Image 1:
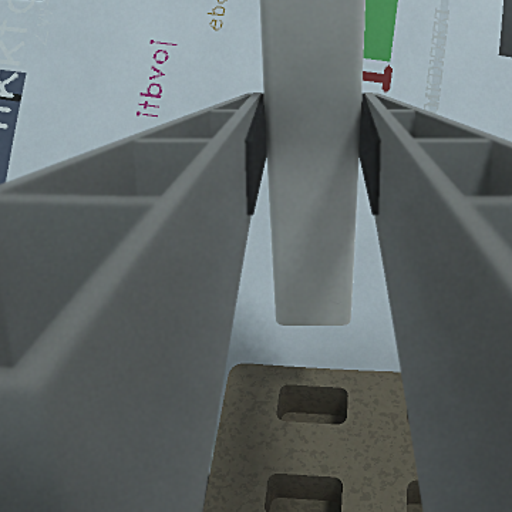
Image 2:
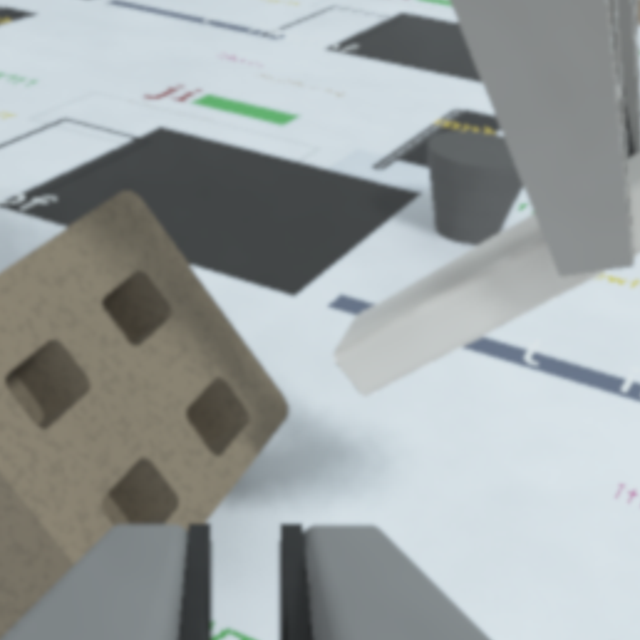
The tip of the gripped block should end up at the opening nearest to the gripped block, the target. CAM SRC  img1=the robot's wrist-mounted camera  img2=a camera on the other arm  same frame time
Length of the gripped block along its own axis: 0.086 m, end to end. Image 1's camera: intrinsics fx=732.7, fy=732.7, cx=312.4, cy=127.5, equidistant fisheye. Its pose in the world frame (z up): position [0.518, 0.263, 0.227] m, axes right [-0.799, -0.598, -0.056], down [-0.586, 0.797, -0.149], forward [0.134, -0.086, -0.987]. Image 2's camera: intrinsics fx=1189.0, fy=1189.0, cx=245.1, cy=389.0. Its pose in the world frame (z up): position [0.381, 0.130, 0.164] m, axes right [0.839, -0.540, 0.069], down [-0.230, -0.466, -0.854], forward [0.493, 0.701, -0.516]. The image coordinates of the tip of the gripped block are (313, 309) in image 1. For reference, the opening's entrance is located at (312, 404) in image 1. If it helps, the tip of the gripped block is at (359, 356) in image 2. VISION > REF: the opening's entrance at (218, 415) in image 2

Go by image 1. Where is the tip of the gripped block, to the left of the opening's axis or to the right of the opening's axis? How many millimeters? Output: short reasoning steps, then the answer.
Tip at (313, 309), opening at (312, 404)
Gap along the axis ≈ 36.5 mm
Pushed straight in, it lands at (313, 393)
Its miss has a component of 0.9 px to the right
Scale that way ≈ 3.67 px/mm
Offset = 0.9 / 3.67 = 0.2 mm
Answer: Right, 0.2 mm

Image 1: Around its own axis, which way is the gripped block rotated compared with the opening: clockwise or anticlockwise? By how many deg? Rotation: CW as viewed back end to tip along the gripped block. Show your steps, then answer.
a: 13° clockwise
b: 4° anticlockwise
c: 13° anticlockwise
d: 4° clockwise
Across its tip, its midline runs from (278, 309) to (348, 308)
Matched to the opening, that would run from (278, 307) to (348, 310)
So it's rolled about 4° anticlockwise
Answer: b

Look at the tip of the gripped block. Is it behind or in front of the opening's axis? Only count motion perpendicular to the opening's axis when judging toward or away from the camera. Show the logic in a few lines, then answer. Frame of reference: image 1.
Image 1: tip at (313, 309), opening at (312, 404)
Image 2: tip at (359, 356), opening at (218, 415)
Let g be the gap along the axis, d the offset away from image 1's camera, and s the offset to the right in image 1
s ≈ 0.3 mm
In image 1 it looks 22.8 mm out along the axis: 0.55 g + 0.84 d = 22.8
In image 2 it looks 29.6 mm out along the axis: 0.8 g + 0.17 d - 0.58 s = 29.6
Solving: g = 36.5 mm, d = 3.2 mm
Answer: Behind
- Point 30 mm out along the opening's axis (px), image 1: (312, 337)
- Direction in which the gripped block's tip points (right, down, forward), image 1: [0.00, 0.82, 0.58]
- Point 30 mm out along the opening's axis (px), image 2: (324, 356)
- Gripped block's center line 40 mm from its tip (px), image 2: (534, 260)
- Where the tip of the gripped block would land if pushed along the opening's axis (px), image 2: (228, 428)

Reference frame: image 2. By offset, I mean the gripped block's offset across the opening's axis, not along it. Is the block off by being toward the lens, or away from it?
Away from the lens, 0.8 mm.
